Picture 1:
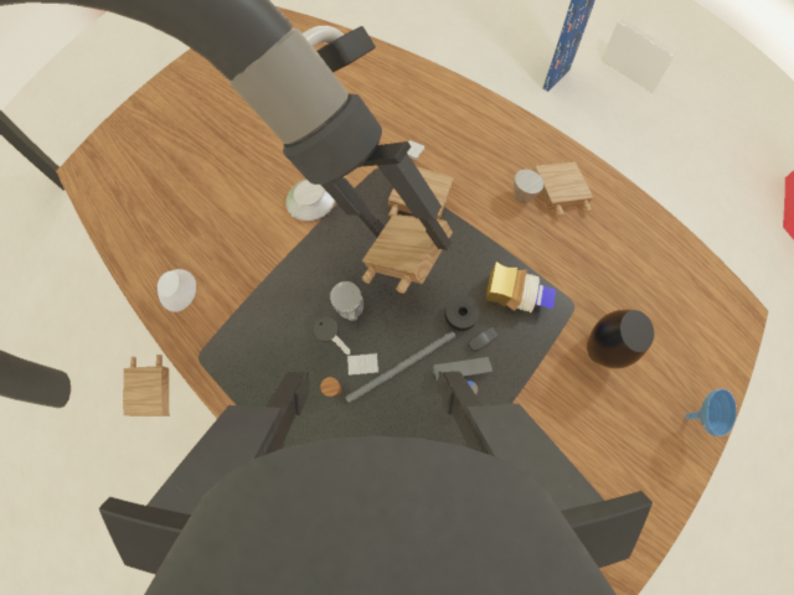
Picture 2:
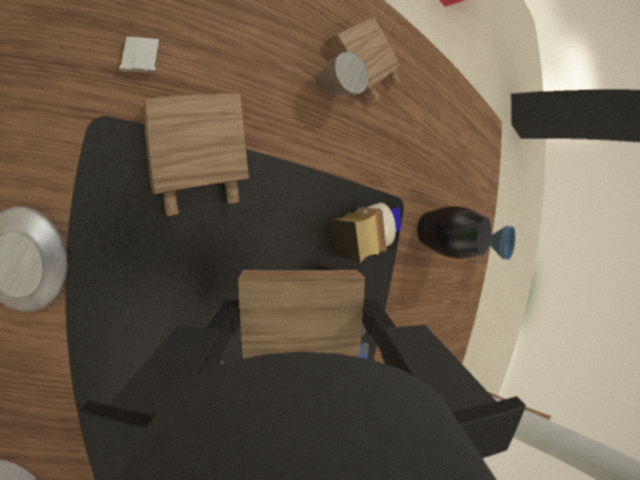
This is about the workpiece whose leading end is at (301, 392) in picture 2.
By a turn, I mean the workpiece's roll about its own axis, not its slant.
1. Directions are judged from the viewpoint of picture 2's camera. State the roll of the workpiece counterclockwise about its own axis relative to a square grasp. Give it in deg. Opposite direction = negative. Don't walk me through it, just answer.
+2.9
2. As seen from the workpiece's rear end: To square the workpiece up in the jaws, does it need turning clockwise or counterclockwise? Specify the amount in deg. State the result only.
2.9 degrees clockwise
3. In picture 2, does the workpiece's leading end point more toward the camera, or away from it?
Away
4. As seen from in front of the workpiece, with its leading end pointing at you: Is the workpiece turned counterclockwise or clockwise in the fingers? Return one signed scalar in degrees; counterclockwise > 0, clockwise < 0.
-2.9
